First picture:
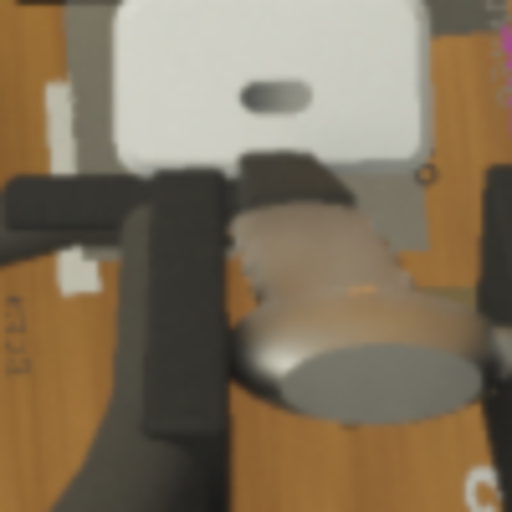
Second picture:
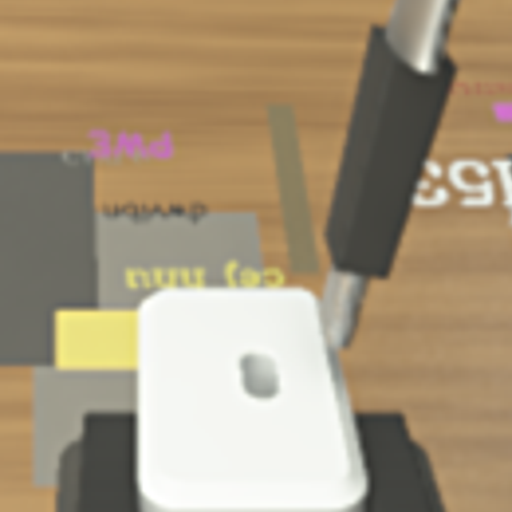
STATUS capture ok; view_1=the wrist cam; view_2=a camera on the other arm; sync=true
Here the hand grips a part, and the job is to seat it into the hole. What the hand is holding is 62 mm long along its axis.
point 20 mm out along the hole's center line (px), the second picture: (270,165)
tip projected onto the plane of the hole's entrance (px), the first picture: (267,160)
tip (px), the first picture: (268,161)

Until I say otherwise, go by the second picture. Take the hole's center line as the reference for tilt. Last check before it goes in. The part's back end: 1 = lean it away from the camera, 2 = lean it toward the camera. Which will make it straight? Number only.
2

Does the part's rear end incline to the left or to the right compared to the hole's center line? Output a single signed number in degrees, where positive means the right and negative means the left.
10

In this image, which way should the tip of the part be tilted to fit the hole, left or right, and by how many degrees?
Right, 10 degrees
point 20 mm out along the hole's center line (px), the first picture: (285,93)
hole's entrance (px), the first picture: (276,97)
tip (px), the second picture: (334,330)

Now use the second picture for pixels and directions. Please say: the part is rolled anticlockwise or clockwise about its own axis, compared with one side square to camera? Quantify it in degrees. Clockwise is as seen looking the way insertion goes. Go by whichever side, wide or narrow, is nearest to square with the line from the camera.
15 deg anticlockwise
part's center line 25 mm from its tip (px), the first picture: (302,227)

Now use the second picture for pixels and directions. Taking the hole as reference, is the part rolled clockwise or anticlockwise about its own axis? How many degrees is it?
0 deg
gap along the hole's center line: 5.1 mm

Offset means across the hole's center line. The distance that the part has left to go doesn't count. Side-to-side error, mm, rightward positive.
5.9 mm

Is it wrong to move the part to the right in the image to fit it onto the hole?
Yes
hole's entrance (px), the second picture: (260,373)
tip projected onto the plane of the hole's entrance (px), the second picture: (330,380)
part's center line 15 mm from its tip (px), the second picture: (379,168)
